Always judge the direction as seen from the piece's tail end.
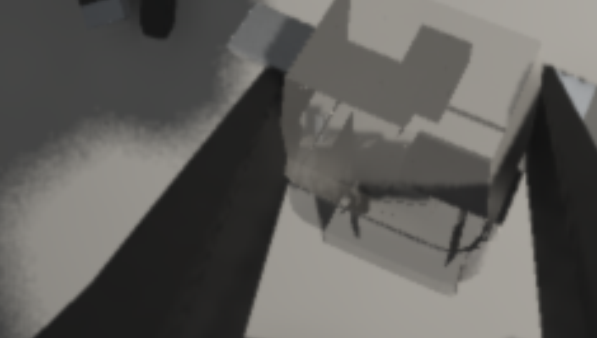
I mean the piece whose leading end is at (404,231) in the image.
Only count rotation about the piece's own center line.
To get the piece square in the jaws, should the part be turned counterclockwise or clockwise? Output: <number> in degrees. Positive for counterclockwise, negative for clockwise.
20

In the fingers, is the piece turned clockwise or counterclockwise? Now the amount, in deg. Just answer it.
20° clockwise
